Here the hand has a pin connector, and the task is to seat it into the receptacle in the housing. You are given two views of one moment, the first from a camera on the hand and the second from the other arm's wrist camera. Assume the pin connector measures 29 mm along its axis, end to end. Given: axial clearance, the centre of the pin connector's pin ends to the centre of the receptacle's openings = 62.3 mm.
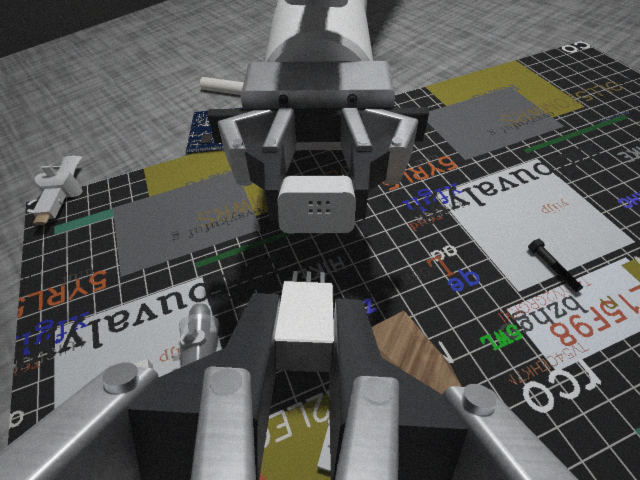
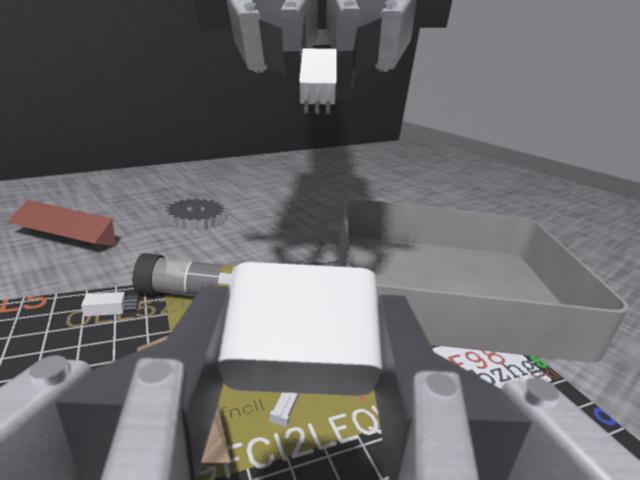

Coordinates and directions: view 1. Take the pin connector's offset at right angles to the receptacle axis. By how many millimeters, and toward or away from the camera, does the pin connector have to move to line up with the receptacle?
3.9 mm away from the camera.

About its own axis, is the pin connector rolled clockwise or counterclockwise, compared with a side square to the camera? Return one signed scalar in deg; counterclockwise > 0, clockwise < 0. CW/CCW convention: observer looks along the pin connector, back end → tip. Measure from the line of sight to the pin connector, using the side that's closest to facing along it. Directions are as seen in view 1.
2
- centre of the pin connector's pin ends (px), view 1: (308, 279)
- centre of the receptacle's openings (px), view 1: (319, 207)
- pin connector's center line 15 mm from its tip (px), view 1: (306, 313)
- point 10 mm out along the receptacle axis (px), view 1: (318, 216)
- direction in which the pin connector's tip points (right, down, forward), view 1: [0.01, -0.44, 0.90]
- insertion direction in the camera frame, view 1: [0.01, -0.44, 0.90]
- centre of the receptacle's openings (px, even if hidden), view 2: (300, 280)
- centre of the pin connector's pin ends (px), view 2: (317, 107)
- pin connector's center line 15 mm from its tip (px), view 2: (318, 81)
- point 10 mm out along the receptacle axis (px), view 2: (302, 245)
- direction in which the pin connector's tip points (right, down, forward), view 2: [-0.02, 0.78, -0.62]
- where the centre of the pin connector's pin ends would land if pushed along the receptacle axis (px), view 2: (309, 271)
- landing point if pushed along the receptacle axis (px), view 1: (314, 197)
